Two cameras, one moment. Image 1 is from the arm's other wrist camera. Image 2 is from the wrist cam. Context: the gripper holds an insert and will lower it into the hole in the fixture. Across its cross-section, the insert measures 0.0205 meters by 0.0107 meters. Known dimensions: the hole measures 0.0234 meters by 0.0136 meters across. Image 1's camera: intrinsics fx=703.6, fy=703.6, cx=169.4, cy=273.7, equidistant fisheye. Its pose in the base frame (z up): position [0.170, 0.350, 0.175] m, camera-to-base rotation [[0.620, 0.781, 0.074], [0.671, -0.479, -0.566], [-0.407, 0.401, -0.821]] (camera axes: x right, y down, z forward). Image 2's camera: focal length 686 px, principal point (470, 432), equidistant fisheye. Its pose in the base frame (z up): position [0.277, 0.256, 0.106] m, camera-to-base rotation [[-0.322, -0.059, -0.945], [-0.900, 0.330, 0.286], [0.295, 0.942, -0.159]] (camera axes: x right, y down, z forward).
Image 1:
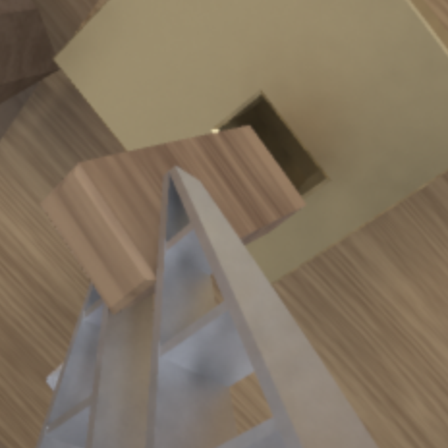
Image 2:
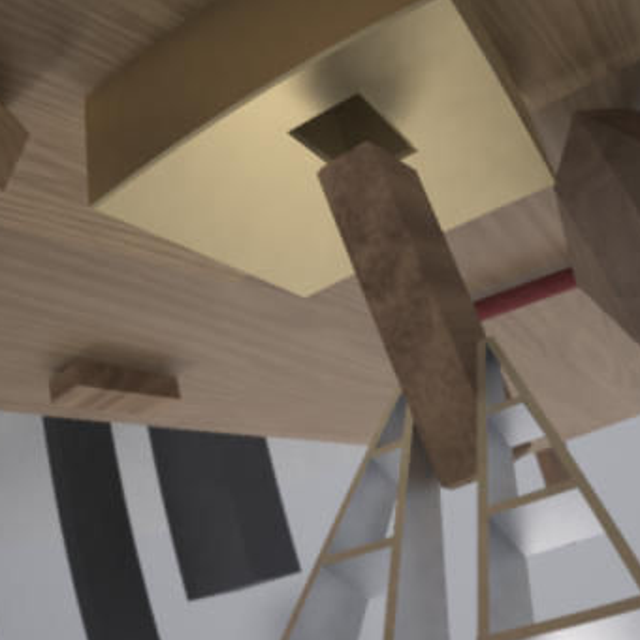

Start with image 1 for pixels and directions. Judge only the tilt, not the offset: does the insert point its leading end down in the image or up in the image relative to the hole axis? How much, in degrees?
down, 6°
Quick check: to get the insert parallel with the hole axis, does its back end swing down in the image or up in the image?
down
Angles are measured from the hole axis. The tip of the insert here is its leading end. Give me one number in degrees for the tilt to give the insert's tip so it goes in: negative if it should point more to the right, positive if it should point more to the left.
+8°
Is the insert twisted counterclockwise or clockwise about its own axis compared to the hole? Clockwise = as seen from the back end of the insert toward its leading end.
counterclockwise
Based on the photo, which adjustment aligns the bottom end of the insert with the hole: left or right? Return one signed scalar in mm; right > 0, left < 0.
-1
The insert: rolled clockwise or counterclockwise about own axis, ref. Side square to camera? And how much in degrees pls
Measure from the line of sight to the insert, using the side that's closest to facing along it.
counterclockwise, 17°
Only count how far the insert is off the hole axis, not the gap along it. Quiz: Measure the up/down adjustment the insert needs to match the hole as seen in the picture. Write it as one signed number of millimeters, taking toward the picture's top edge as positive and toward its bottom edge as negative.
+3 mm
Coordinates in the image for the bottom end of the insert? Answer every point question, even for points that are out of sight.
(262, 178)
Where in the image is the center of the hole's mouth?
(270, 154)
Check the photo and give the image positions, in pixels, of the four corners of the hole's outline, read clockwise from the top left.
(216, 130), (260, 94), (325, 179), (279, 211)
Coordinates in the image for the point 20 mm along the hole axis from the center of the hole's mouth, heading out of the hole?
(241, 179)
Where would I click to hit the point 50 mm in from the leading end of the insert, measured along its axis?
(124, 229)
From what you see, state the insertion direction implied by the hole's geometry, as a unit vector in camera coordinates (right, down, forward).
[0.41, -0.40, 0.82]
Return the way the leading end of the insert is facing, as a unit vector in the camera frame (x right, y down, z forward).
[0.53, -0.27, 0.80]
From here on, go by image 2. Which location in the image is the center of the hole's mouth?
(356, 141)
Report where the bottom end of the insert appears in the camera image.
(367, 166)
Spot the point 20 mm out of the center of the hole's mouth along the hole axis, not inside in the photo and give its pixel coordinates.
(382, 229)
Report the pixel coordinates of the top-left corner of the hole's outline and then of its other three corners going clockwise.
(293, 132), (359, 95), (413, 151), (354, 180)
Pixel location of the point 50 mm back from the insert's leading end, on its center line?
(473, 426)
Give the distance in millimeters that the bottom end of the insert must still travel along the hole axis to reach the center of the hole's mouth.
8 mm
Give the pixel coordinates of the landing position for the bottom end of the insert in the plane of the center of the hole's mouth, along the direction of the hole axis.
(356, 131)
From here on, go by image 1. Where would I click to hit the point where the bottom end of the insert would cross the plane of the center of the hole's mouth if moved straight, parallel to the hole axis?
(272, 167)
